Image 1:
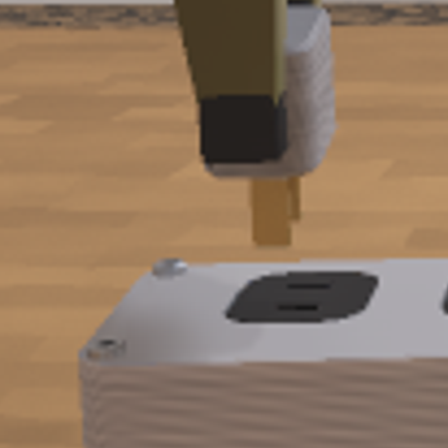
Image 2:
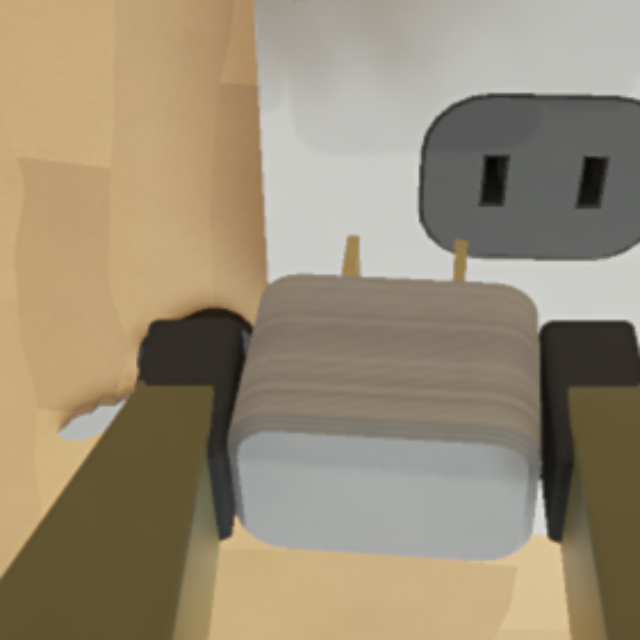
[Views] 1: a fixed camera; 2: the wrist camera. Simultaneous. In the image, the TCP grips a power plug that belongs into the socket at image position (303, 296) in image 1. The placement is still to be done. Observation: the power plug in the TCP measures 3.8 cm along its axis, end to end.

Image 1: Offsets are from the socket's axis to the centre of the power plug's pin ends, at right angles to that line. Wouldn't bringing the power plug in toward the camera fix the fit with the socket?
No

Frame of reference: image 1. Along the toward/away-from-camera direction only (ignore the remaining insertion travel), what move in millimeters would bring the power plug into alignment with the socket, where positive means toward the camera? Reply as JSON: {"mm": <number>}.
{"mm": -17.4}

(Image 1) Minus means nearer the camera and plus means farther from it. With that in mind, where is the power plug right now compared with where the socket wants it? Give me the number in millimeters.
-17.4 mm

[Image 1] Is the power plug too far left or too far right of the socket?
left

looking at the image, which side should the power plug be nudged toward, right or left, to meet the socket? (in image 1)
right

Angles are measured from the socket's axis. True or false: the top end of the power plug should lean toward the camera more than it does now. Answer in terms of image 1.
False

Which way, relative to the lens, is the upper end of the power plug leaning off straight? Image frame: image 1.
Toward the lens

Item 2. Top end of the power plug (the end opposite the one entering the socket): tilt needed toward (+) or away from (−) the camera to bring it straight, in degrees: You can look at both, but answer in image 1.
-4.0°
